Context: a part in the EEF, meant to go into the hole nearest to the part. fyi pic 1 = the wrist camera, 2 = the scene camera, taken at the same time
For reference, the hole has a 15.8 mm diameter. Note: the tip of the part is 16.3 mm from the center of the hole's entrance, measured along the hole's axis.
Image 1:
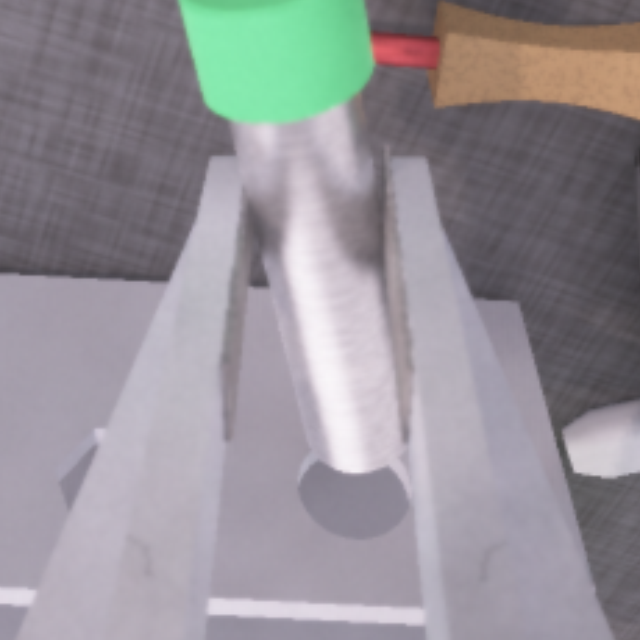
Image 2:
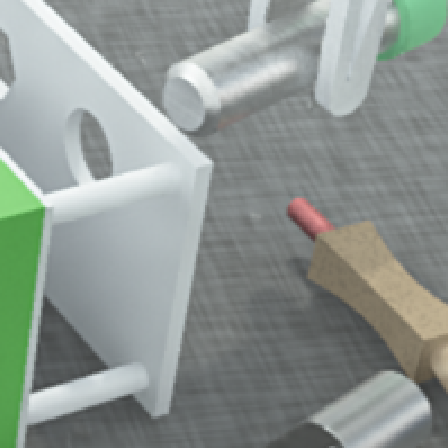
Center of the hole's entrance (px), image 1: [354, 484]
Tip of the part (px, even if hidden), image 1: [363, 433]
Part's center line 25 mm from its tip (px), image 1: [331, 281]
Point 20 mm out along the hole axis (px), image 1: [366, 380]
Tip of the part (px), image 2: [183, 103]
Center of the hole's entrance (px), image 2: [103, 148]
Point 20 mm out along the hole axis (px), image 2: [198, 124]
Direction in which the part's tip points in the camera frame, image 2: [-0.76, 0.35, -0.55]
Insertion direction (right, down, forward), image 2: [-0.89, 0.24, -0.40]
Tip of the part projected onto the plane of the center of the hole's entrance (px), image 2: [105, 123]
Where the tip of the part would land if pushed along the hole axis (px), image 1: [353, 519]
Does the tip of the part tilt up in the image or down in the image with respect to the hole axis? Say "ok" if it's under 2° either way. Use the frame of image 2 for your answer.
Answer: Down
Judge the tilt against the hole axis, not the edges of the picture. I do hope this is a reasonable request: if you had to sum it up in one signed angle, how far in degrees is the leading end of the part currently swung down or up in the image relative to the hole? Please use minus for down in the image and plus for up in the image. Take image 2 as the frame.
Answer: -8.0°
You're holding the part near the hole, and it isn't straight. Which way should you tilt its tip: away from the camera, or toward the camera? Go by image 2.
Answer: away
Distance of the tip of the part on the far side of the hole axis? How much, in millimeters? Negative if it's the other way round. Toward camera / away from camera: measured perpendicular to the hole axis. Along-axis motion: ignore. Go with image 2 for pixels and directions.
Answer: -3
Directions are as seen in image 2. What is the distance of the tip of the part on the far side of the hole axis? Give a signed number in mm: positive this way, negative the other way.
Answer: -3
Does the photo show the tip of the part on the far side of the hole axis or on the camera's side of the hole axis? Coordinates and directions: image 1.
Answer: Camera's side
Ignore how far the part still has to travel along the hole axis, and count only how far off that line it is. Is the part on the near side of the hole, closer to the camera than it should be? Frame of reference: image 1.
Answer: Yes
